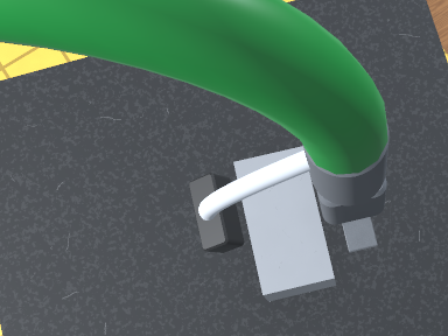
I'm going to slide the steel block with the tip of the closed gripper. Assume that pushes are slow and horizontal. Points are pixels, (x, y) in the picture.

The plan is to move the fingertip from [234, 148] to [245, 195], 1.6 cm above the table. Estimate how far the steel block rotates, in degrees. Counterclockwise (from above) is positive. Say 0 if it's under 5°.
10
